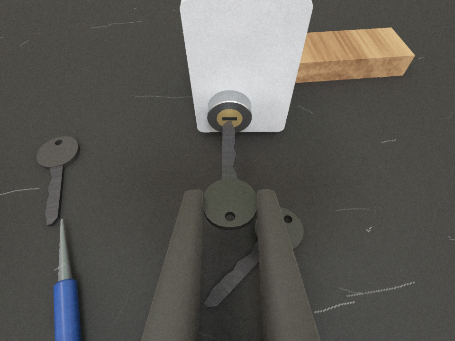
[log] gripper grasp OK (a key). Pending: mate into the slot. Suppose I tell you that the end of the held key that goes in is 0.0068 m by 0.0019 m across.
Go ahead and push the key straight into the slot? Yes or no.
Yes. It's lined up and straight, so slide it straight in.
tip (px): [229, 122]
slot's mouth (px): [229, 118]
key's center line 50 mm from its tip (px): [230, 215]
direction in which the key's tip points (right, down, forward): [0.00, -0.83, 0.57]
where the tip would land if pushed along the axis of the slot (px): [229, 119]
